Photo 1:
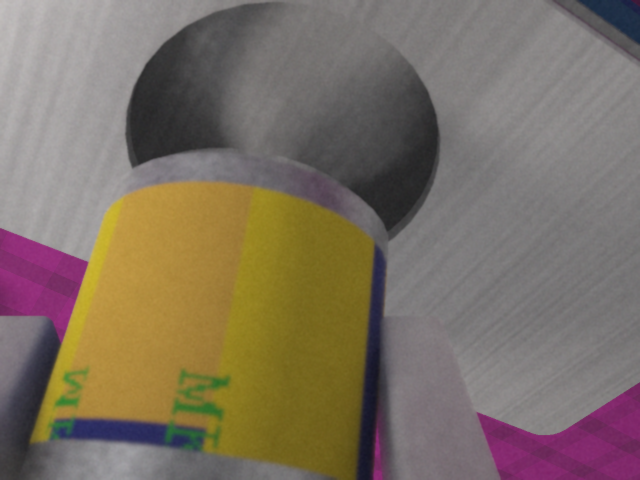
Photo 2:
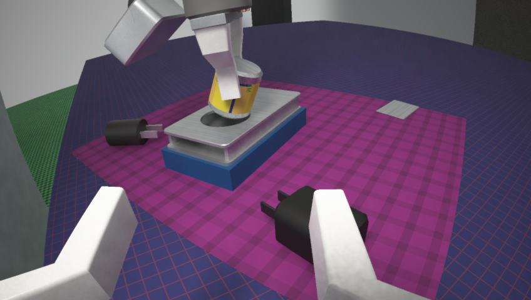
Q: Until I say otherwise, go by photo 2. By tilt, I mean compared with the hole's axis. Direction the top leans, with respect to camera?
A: Toward the camera.

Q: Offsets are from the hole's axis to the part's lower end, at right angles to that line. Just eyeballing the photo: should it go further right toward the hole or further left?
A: It should go further left.

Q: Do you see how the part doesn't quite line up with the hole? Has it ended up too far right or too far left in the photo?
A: It's ended up too far right.

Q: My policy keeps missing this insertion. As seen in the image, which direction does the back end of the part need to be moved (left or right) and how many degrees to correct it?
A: Left, 19.8 degrees

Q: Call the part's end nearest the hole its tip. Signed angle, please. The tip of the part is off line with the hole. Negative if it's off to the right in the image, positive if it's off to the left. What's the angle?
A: 19.8°

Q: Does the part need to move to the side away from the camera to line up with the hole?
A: Yes

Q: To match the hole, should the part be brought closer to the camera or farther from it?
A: Farther

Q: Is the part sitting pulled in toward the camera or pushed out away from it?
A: Pulled in toward the camera, 3.7 mm.
